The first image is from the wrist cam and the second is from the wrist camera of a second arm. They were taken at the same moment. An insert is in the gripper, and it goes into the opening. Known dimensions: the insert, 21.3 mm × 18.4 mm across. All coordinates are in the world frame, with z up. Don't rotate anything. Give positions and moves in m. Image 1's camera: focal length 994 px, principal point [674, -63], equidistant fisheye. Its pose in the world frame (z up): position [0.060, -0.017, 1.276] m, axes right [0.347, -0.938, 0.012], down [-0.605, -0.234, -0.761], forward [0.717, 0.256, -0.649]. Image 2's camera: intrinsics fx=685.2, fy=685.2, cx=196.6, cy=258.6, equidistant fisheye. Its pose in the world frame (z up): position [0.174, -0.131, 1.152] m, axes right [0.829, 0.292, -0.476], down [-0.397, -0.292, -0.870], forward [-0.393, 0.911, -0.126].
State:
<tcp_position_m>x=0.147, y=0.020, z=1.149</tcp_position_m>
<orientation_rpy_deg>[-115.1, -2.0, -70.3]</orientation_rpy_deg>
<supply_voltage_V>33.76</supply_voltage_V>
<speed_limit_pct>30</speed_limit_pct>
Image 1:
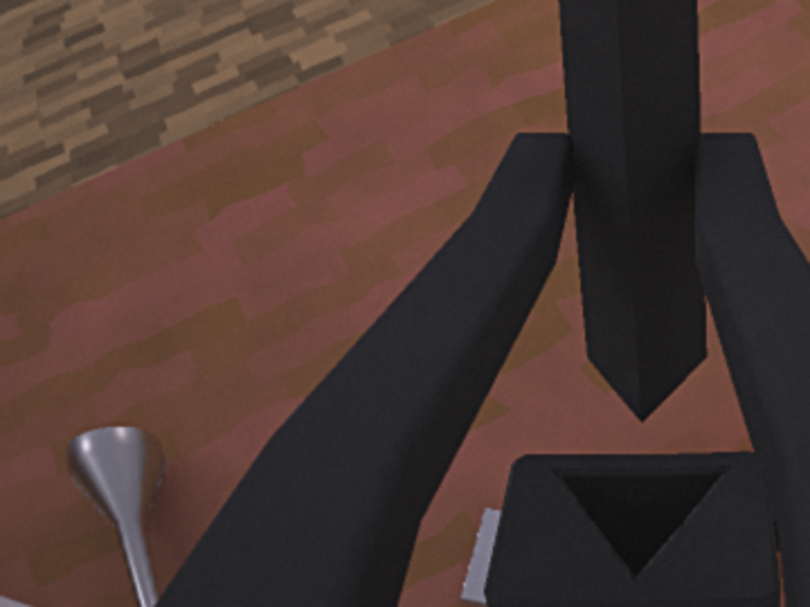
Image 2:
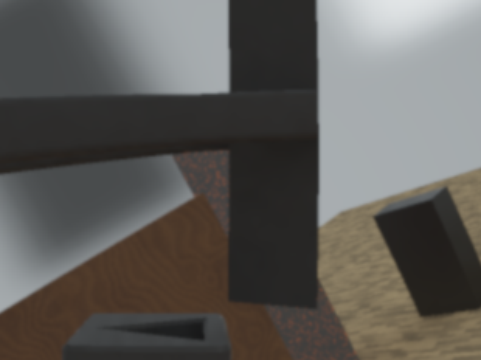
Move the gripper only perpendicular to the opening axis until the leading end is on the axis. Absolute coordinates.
x=0.126, y=0.013, z=1.161
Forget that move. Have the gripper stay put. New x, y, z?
x=0.147, y=0.020, z=1.149
